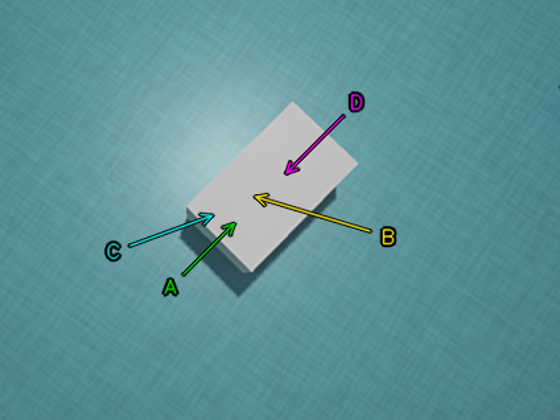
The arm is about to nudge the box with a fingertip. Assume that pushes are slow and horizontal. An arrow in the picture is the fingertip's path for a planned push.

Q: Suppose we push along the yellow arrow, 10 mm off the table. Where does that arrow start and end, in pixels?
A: From [370, 231] to [256, 197]

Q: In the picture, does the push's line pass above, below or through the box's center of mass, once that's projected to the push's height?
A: Through it

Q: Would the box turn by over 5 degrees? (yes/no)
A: no
